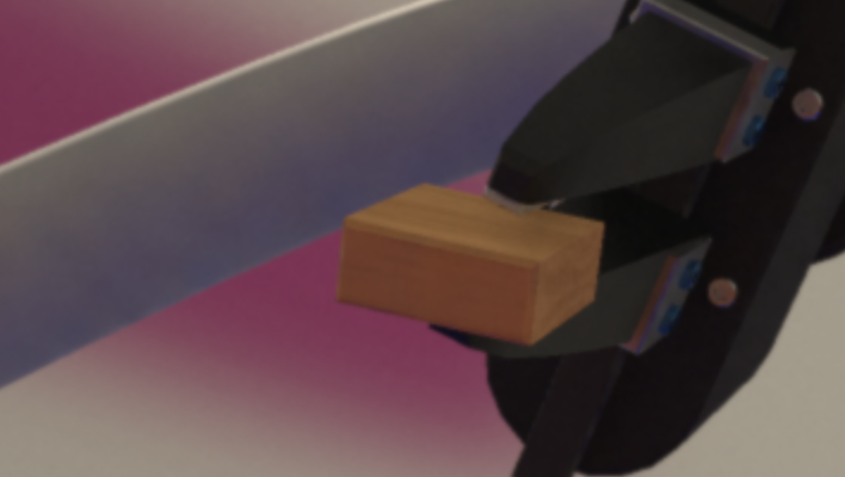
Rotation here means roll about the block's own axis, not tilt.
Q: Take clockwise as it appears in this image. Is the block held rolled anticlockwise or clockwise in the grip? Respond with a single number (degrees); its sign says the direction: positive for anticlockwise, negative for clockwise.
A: 15
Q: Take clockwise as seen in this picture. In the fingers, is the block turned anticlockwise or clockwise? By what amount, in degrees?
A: Anticlockwise, 15°
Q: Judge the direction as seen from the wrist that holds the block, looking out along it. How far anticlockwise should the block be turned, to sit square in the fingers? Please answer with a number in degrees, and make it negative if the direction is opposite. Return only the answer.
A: 15
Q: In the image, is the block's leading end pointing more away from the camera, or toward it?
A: Toward
